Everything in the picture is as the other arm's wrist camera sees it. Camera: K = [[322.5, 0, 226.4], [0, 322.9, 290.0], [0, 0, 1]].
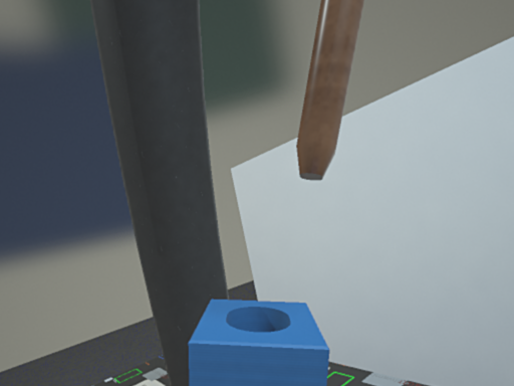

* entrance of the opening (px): (258, 318)
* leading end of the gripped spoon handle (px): (311, 177)
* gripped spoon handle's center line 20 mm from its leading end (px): (336, 34)
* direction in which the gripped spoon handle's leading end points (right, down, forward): [-0.14, 0.98, 0.16]
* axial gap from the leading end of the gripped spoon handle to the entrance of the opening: 25 mm
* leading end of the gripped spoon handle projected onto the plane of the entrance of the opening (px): (300, 330)
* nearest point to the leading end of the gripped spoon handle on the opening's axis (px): (262, 180)
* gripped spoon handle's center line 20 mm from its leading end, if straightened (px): (321, 25)
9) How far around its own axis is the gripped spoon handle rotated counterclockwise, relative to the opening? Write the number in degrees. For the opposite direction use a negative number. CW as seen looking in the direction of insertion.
-10
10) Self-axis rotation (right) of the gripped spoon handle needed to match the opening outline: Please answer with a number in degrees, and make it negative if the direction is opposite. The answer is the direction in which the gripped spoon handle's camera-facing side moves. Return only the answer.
10
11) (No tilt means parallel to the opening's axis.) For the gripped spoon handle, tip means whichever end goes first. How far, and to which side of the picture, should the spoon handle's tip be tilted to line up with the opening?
7° to the right
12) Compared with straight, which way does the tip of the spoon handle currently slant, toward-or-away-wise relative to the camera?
Toward the camera
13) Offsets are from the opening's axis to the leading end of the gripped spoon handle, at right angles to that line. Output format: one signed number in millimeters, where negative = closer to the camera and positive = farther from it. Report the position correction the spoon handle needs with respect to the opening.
5
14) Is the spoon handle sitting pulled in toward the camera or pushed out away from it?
Pulled in toward the camera, 5 mm.
